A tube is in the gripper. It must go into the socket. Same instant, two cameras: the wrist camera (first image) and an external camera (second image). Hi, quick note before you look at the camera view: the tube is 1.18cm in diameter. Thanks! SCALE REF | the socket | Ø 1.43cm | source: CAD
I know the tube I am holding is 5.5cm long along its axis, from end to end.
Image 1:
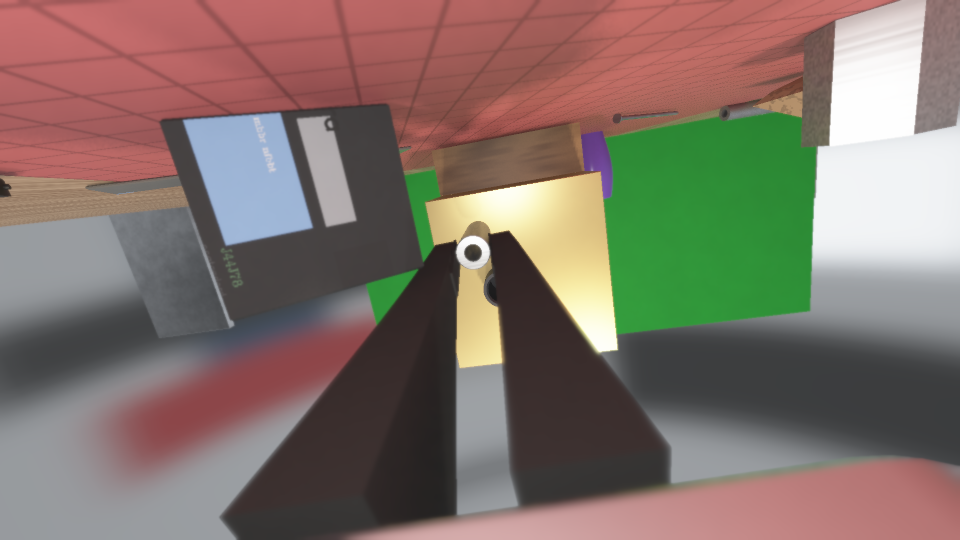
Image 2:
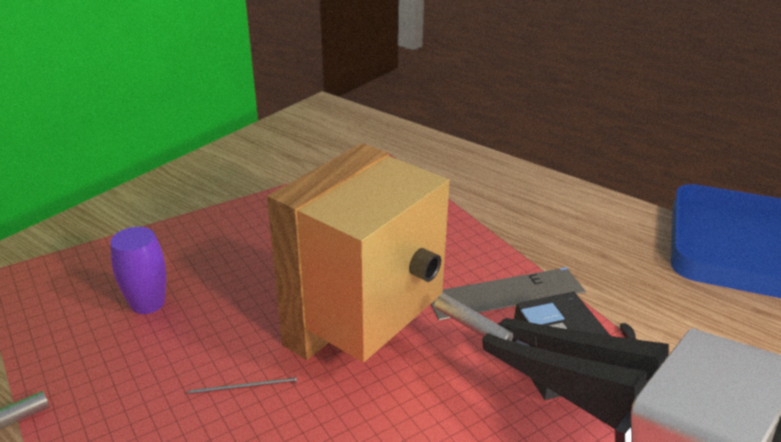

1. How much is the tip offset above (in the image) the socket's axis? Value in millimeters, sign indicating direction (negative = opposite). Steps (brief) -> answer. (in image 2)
Tip at [439, 301], socket at [432, 268]
Gap along the axis ≈ 2.5 mm
Pushed straight in, it lands at [436, 299]
Its miss has a component of 26.4 px down in the image
Scale that way ≈ 1.51 px/mm
Offset = 26.4 / 1.51 = 17.5 mm
Answer: -17.5

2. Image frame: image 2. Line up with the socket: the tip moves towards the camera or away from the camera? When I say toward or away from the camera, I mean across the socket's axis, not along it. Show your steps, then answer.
Image 2: tip at [439, 301], socket at [432, 268]
Image 1: tip at [478, 233], socket at [502, 289]
Let g be the gap along the axis, d the offset away from image 2's camera, and s the offset downward in image 2
s ≈ 17.4 mm
In image 2 it looks 13.4 mm out along the axis: 0.9 g + 0.44 d - 0.01 s = 13.4
In image 1 it looks -13.8 mm across the axis (right is positive): -0.87 d + 0.5 s = -13.8
Solving: g = 2.4 mm, d = 25.9 mm
Answer: Towards

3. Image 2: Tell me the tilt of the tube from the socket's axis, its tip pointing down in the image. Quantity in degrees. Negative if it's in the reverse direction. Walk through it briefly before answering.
Tip at [439, 301]
50 mm back along its center line: [501, 337]
If it were straight, that would be at [504, 332]
The difference has a component of 5.1 px down in the image
At about 1.57 px/mm, that's 5.1 / 1.57 = 3.2 mm
Its tail end leans asin(3.2 / 50) = 4° that way, so its tip points up in the image
Answer: -4

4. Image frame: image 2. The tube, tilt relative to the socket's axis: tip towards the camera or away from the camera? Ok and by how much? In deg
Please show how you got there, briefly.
If it were straight, the tube would be seen about 66° from end-on
It's seen about 64° from end-on
Its tail end leans 66 - 64 = 2° towards the camera, so its tip points away from the camera
Answer: Away, 2°
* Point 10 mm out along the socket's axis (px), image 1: [501, 296]
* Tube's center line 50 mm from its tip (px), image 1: [473, 250]
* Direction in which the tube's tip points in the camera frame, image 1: [0.03, -0.21, 0.98]
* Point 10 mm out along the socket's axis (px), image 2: [445, 274]
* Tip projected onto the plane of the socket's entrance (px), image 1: [478, 232]

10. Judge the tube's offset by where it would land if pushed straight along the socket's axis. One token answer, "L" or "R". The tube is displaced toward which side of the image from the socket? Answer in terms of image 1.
L

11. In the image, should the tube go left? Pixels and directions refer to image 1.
No
